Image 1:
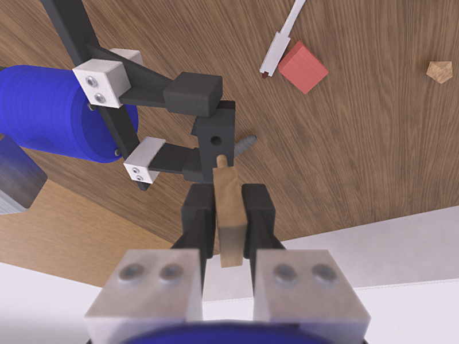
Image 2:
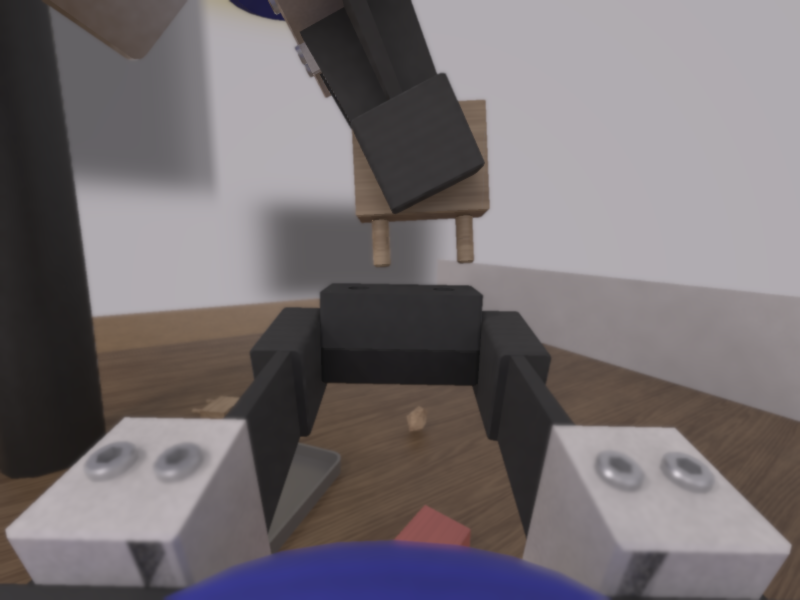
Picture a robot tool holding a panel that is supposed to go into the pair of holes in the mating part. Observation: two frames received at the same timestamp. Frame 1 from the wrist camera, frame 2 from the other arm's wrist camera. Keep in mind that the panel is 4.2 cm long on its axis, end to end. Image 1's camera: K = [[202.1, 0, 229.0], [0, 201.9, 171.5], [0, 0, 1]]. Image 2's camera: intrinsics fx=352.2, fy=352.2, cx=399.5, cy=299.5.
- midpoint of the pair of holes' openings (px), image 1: (217, 157)
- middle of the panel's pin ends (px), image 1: (222, 174)
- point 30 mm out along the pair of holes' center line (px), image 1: (211, 205)
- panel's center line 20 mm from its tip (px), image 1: (226, 204)
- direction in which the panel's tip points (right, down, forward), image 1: [-0.12, -0.69, 0.71]
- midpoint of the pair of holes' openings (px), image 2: (401, 288)
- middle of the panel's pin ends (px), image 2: (423, 265)
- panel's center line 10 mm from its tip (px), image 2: (422, 228)
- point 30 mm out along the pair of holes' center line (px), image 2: (403, 172)
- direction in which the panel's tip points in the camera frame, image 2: [0.05, 1.00, 0.03]
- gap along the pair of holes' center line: 6.2 mm
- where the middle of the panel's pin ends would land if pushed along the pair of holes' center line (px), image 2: (423, 287)
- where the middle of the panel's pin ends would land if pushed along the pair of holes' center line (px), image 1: (222, 165)

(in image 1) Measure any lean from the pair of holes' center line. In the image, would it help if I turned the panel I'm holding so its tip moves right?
Yes

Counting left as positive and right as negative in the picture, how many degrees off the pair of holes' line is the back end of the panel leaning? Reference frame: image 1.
-9°

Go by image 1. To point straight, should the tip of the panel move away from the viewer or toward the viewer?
toward

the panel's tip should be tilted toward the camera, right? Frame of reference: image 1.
yes

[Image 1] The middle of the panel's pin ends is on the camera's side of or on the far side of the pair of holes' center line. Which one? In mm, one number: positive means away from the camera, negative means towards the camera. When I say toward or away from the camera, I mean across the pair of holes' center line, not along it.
5.8

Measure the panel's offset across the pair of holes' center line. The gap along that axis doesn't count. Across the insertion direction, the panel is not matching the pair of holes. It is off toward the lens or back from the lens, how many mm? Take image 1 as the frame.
Back from the lens, 5.8 mm.

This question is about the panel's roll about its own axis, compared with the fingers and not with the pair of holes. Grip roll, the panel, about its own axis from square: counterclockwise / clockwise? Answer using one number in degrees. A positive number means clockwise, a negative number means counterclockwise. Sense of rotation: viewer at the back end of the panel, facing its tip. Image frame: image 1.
0

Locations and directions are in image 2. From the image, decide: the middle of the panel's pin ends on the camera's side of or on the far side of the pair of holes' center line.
far side

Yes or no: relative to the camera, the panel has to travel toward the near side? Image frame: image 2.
Yes
